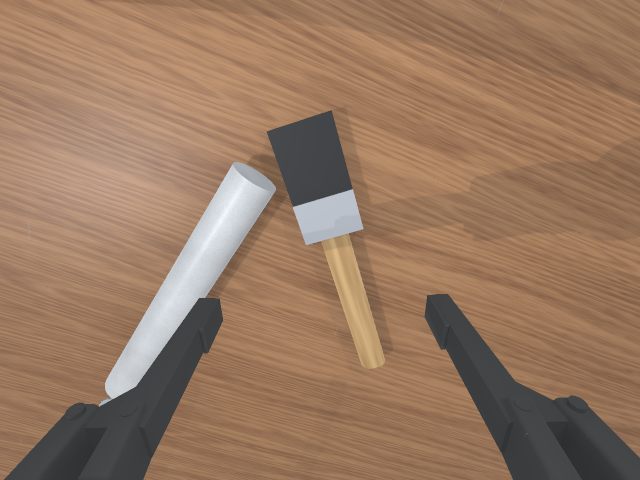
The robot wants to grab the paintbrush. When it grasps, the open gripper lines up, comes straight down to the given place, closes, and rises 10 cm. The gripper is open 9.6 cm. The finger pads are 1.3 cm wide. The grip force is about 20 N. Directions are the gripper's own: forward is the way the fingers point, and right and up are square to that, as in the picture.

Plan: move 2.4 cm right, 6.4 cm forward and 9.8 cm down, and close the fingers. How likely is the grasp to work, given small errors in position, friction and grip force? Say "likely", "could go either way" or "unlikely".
could go either way
